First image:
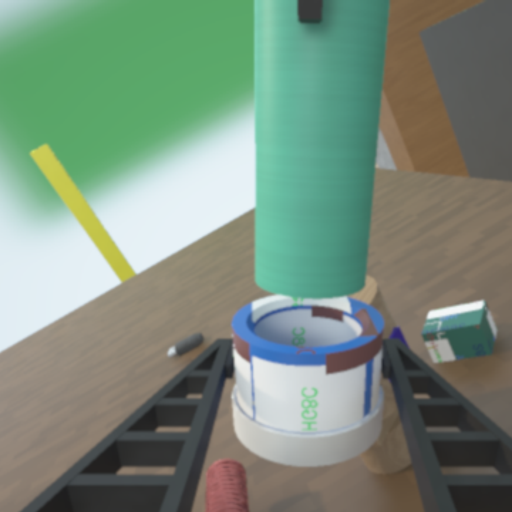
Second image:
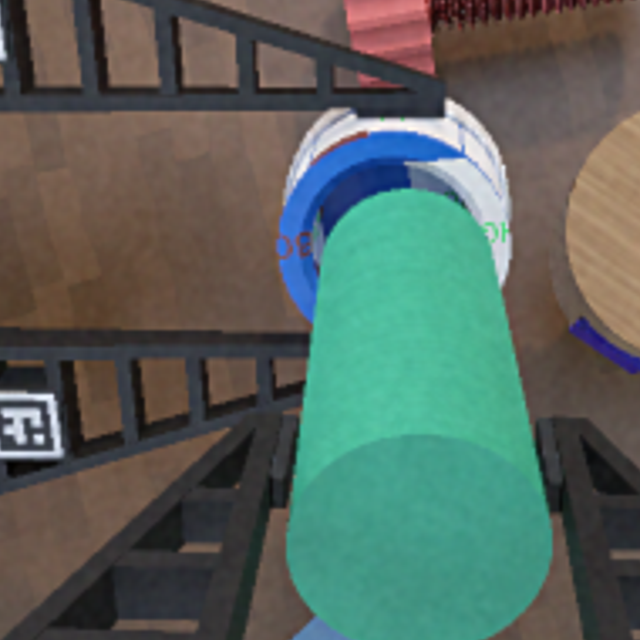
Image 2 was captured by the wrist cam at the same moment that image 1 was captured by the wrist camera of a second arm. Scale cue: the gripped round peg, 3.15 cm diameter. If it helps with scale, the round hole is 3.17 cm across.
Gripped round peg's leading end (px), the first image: [310, 280]
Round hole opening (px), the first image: [307, 319]
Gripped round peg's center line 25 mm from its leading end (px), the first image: [314, 190]
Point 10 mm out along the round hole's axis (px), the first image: [307, 286]
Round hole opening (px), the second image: [393, 249]
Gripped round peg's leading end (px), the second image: [407, 273]
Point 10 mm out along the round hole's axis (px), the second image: [392, 267]
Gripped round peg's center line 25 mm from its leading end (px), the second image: [410, 331]
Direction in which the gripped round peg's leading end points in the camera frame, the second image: [-0.01, -0.47, 0.88]
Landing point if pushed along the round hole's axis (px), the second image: [408, 253]
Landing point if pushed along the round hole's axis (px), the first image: [310, 315]
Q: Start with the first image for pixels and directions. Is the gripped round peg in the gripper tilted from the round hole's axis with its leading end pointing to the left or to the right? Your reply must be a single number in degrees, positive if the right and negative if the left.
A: -2
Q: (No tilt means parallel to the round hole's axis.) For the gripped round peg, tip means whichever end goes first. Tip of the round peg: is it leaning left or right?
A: Left.
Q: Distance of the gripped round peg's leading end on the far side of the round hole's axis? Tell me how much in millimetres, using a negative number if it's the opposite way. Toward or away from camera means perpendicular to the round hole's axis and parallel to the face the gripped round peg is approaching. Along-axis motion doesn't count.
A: 2.8
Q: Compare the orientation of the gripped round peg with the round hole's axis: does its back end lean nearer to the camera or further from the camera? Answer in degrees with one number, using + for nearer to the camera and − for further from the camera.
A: -2
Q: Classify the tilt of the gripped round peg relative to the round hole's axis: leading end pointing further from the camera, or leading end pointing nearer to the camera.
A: Nearer
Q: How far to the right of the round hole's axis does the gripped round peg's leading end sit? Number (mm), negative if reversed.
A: 0.7
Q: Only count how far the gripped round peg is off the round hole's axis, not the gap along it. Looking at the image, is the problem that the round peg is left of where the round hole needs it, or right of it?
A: It's right of it.
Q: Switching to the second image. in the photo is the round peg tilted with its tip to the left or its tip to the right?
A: left
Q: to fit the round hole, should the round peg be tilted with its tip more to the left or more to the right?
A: right
